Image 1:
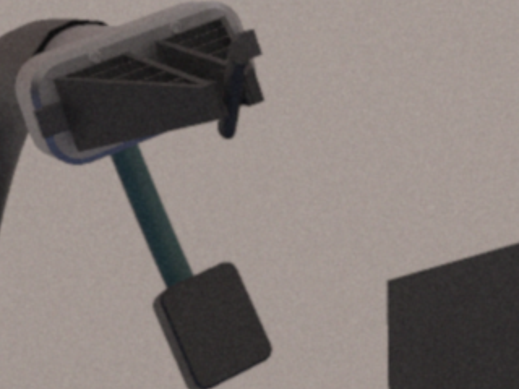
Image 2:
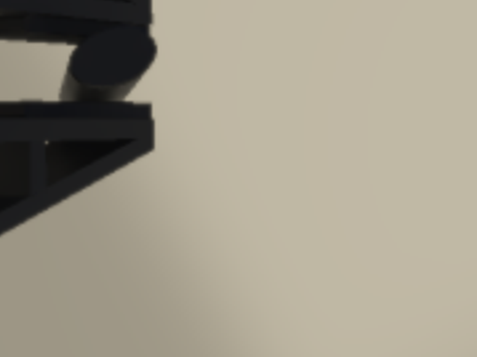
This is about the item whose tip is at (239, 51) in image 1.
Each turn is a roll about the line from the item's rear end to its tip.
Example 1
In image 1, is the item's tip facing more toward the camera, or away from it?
Toward

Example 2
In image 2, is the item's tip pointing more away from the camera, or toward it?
Away

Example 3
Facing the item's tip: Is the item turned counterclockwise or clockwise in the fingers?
Clockwise
